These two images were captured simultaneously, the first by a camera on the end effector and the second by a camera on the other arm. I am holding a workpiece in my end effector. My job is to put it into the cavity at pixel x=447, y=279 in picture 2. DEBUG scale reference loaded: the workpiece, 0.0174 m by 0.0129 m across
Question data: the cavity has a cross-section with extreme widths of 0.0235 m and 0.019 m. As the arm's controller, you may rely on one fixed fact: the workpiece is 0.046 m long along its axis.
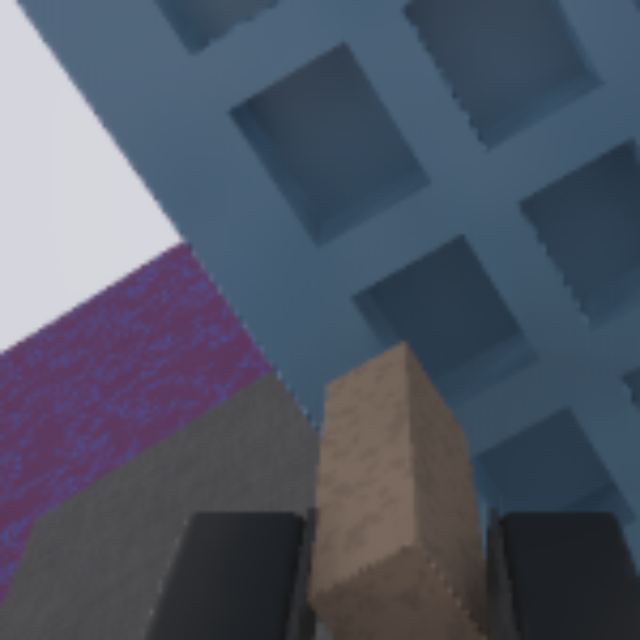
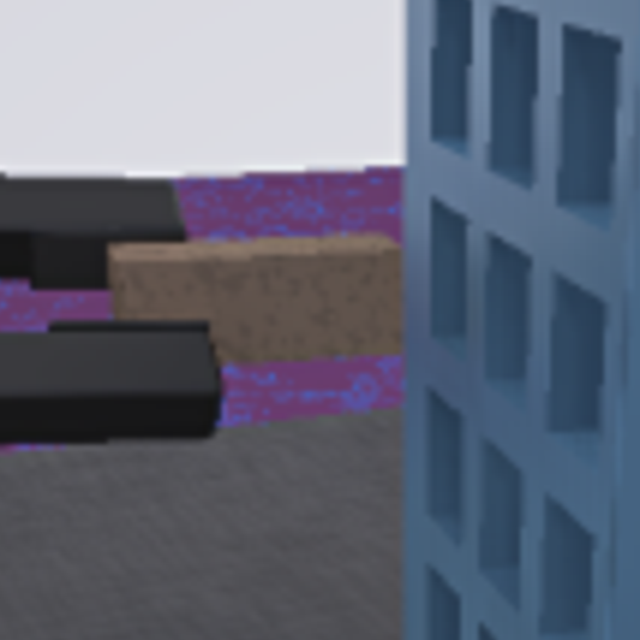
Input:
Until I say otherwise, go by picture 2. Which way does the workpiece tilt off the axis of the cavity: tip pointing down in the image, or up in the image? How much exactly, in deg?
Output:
0 degrees
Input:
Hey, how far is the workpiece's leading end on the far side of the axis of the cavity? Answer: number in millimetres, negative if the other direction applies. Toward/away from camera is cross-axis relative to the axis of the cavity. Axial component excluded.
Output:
+12
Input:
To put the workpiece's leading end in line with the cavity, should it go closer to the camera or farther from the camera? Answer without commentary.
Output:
Closer
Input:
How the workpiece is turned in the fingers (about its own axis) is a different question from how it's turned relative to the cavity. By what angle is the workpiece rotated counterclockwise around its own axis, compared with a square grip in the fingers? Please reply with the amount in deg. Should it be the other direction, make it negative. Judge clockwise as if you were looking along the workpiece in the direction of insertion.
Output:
+31
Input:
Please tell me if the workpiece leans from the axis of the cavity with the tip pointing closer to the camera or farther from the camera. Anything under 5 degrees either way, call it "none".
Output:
none
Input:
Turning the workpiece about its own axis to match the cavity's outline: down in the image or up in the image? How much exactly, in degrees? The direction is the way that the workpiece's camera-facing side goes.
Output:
0 degrees
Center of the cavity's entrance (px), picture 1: (446, 329)
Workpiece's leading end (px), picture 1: (396, 409)
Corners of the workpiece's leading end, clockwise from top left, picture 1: (326, 384), (404, 340), (465, 433), (389, 475)
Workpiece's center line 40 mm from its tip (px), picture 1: (403, 594)
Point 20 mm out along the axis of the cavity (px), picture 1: (456, 394)
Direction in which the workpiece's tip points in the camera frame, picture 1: [-0.05, -0.27, 0.96]
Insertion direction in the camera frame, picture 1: [-0.05, -0.27, 0.96]
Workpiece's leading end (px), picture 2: (393, 293)
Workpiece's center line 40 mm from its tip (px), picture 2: (152, 306)
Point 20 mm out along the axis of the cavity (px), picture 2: (327, 285)
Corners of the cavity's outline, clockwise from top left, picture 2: (430, 195), (468, 218), (465, 365), (429, 335)
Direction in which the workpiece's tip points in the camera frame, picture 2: [0.93, -0.13, 0.35]
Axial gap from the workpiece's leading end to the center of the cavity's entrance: 6 mm
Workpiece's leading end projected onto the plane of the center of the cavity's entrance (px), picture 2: (426, 291)
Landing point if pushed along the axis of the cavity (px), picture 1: (396, 390)
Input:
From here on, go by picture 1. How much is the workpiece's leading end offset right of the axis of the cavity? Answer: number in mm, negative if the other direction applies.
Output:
-8
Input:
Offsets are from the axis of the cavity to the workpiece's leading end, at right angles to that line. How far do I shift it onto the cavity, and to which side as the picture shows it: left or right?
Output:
8 mm to the right
